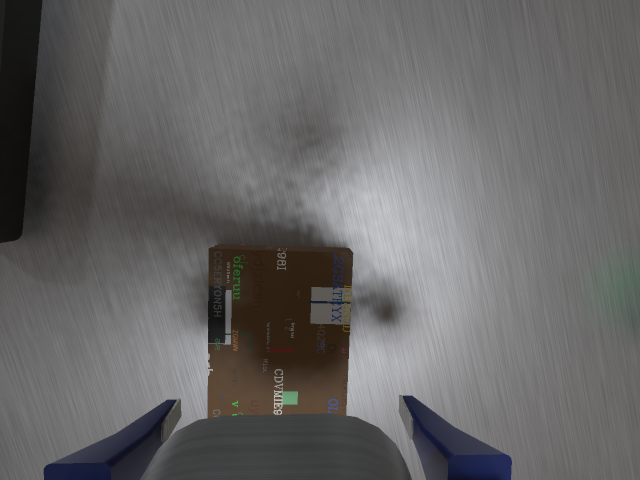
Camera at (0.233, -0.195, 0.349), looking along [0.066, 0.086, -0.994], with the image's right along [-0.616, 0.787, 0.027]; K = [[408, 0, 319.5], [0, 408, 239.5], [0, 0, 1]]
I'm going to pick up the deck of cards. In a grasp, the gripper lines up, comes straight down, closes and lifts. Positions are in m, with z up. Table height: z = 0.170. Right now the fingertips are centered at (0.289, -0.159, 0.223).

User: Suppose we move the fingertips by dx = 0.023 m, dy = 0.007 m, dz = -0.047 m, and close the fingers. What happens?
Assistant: It's held firmly, and lifts cleanly.

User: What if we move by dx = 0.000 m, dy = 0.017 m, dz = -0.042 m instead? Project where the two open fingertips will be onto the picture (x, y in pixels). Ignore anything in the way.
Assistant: (245, 380) and (408, 377)

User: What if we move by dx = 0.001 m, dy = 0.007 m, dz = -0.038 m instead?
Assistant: (222, 372) and (390, 369)

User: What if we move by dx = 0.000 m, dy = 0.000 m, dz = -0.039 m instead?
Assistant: (210, 359) and (378, 357)

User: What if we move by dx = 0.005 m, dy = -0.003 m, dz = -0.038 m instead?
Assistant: (197, 365) and (366, 362)

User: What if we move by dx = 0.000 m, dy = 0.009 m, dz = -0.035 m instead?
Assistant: (226, 376) and (397, 374)

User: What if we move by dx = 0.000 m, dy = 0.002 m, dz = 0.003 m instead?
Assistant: (184, 415) and (407, 411)
